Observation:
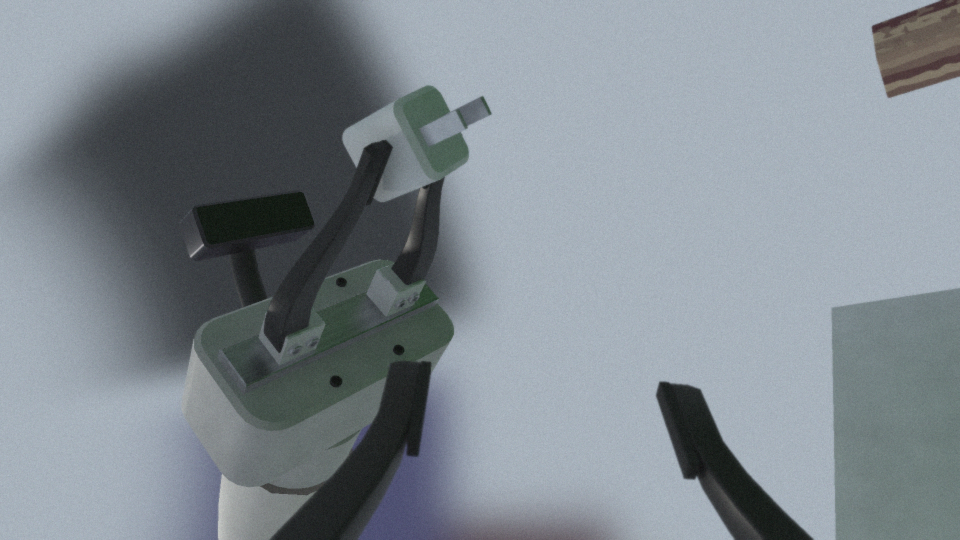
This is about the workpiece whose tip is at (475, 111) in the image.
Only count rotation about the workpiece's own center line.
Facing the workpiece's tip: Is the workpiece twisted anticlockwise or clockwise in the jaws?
anticlockwise

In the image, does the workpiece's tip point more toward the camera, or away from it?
toward

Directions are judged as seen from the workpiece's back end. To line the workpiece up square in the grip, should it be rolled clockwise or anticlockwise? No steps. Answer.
anticlockwise

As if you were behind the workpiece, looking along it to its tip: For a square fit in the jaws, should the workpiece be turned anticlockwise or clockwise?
anticlockwise
